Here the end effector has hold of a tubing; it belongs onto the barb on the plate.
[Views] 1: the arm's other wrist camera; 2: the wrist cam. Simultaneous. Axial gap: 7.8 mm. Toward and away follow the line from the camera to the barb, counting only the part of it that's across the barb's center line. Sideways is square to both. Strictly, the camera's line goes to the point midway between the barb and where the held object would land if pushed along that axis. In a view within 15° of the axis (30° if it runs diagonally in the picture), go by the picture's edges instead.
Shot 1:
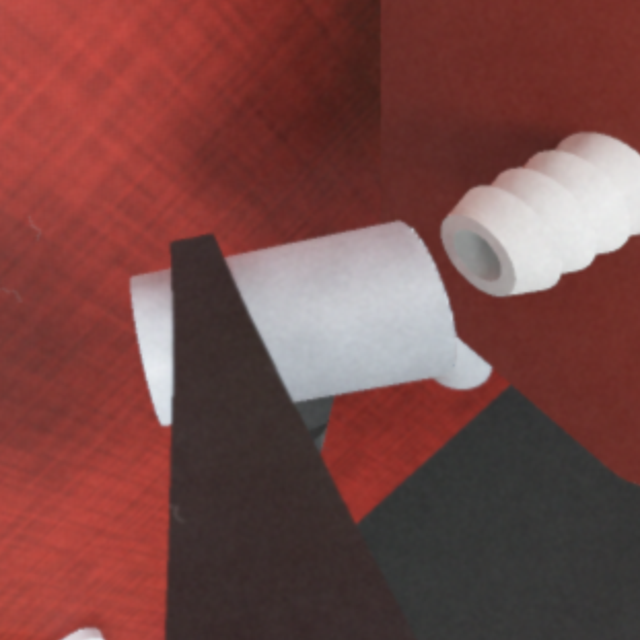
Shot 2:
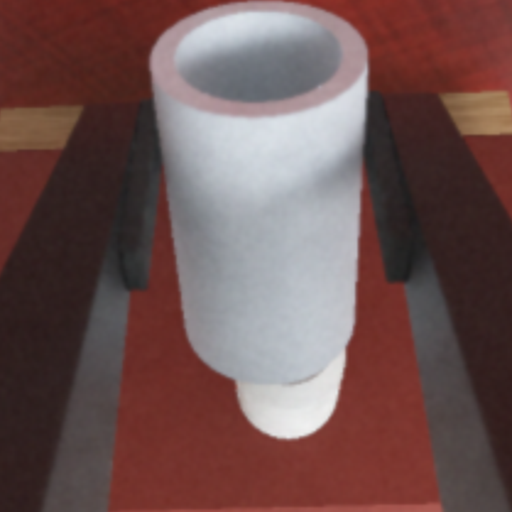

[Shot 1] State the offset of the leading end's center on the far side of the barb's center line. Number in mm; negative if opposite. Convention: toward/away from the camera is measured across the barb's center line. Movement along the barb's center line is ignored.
+1.9
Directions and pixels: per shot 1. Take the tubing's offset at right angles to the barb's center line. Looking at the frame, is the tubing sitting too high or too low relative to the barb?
Too low
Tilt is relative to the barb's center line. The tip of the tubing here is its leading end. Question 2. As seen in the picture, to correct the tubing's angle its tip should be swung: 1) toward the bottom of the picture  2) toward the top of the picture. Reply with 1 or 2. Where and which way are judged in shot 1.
2
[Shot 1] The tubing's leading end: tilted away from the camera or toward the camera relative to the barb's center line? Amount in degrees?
Toward, 11.1°
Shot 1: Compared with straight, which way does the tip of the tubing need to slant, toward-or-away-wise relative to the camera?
Away from the camera
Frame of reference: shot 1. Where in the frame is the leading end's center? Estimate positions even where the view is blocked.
[422, 295]
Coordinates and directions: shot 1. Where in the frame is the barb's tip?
[476, 255]
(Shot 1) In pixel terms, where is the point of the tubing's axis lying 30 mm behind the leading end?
[175, 343]
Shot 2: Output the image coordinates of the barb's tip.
[288, 339]
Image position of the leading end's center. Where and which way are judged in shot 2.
[269, 315]
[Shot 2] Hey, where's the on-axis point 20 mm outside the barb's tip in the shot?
[290, 273]
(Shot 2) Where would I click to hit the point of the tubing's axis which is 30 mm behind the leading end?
[259, 89]
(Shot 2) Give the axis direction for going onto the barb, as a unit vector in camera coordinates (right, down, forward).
[0.04, 0.51, 0.86]
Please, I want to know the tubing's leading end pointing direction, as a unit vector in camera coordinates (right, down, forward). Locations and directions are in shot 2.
[0.04, 0.78, 0.62]
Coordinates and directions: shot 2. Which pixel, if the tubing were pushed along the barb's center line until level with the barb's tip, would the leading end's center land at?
[269, 338]
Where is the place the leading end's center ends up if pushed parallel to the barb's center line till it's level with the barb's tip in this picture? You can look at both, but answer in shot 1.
[474, 266]
